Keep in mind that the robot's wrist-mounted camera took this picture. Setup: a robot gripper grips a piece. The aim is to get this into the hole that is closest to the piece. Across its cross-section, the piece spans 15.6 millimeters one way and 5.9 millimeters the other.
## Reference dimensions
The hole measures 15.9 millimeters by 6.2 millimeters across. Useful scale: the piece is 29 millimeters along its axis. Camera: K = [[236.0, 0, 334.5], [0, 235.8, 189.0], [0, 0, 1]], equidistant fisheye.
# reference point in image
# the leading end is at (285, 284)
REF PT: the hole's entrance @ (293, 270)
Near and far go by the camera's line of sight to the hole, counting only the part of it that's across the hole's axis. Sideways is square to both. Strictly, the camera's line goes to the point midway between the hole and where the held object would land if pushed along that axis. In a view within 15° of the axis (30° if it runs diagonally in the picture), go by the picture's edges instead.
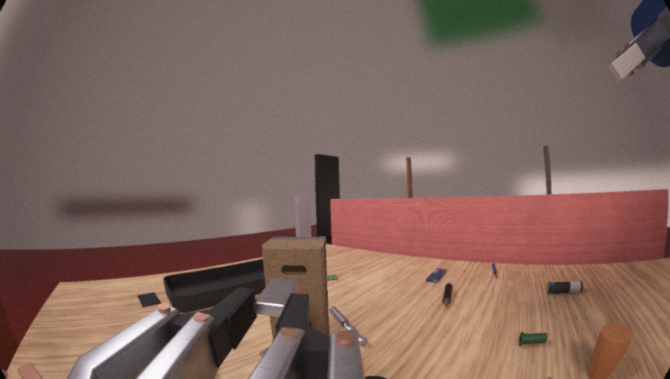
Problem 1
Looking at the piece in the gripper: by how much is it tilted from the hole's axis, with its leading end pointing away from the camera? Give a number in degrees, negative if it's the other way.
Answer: -1.2
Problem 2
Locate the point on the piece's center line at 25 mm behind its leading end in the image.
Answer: (272, 306)
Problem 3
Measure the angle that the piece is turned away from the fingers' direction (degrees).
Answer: 0.1 degrees
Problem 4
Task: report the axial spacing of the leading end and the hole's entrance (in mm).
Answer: 28.2 mm
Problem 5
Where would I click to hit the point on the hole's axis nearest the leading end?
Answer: (284, 287)
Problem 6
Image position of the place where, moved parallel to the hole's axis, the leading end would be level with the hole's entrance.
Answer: (294, 267)
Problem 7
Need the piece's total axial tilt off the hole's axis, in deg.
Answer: 1.4 degrees
